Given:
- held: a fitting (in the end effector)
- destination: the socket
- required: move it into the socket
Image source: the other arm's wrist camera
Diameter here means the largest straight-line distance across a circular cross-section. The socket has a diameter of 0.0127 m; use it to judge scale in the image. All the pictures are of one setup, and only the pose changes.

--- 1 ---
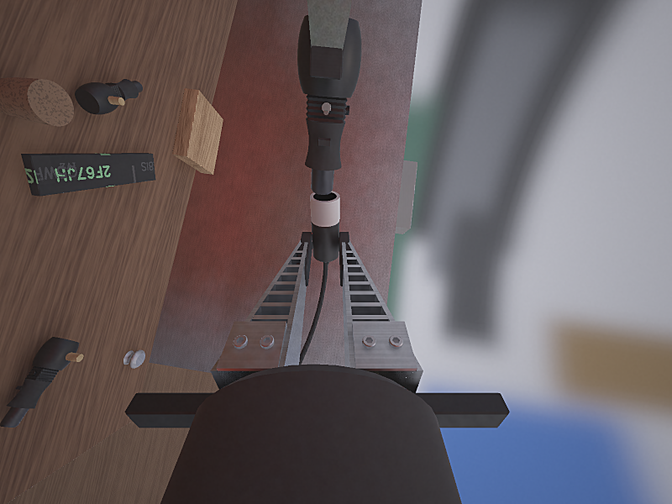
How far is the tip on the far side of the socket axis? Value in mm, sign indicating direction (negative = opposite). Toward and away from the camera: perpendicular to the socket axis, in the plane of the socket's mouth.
-5.4
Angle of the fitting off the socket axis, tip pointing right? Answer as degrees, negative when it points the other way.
-4.5
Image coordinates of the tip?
(321,191)

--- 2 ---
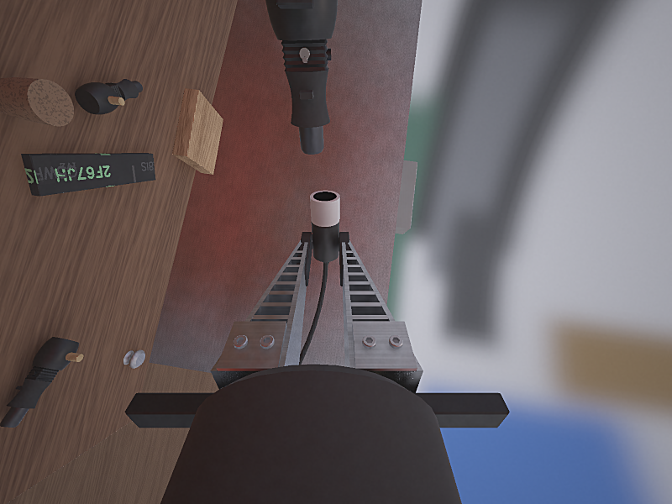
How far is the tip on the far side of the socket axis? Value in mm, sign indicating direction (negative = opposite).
-0.6
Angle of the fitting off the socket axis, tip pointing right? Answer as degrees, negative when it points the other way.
1.5
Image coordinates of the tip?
(312,150)

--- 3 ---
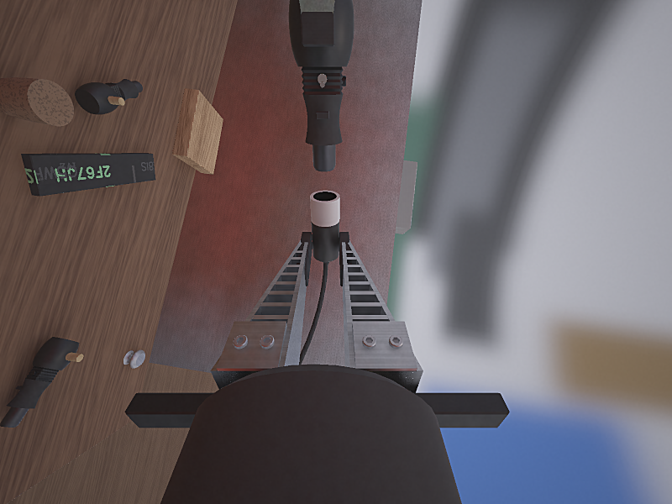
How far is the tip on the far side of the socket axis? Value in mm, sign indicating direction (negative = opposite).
0.0
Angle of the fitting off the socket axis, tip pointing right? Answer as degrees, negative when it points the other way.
0.0
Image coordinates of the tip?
(324,168)

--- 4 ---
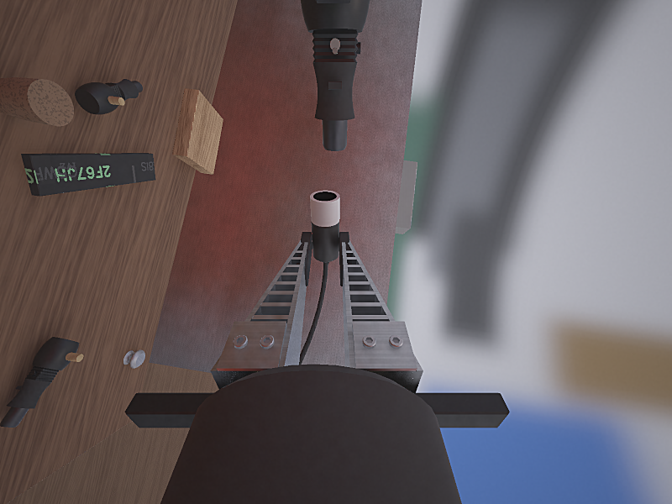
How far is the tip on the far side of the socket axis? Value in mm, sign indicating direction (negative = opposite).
-4.6
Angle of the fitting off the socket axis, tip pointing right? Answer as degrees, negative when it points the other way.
0.0
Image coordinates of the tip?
(334,148)

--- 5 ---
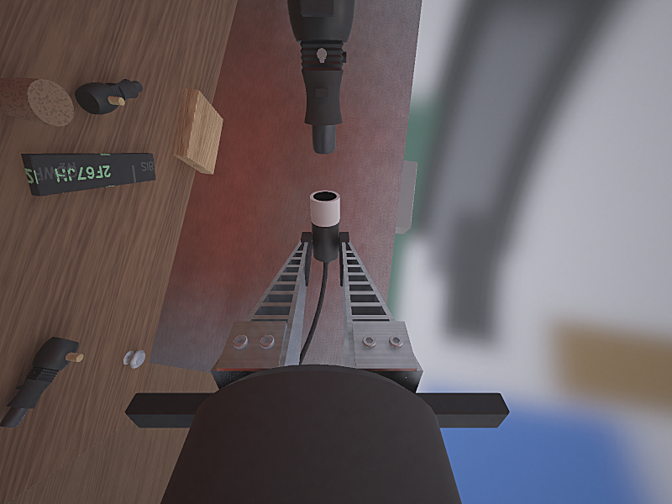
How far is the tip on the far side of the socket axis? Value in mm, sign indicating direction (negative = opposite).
0.7
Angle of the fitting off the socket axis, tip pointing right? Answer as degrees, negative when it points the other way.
0.0
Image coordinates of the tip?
(324,151)

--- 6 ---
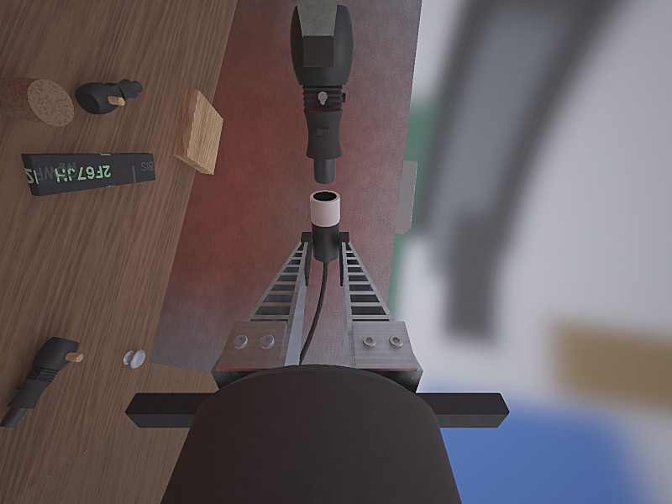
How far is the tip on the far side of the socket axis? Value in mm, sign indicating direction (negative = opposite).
0.0
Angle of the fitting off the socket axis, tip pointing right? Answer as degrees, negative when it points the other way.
0.0
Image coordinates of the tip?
(324,180)

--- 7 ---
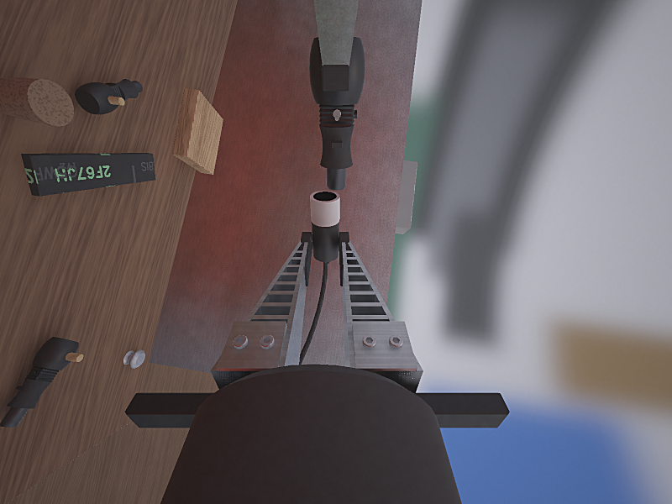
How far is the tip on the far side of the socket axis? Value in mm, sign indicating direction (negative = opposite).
11.3
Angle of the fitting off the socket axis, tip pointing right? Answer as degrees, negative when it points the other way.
0.0
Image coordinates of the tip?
(336,187)

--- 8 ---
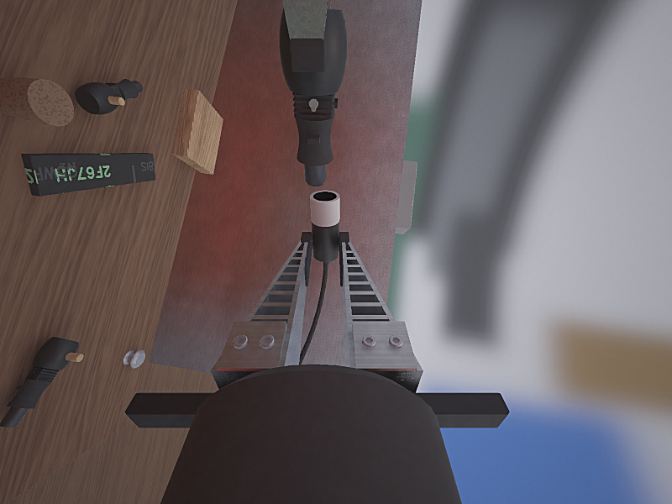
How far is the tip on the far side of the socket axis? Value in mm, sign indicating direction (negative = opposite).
0.4
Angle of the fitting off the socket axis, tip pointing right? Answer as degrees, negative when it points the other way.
-1.5
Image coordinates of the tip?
(315,181)
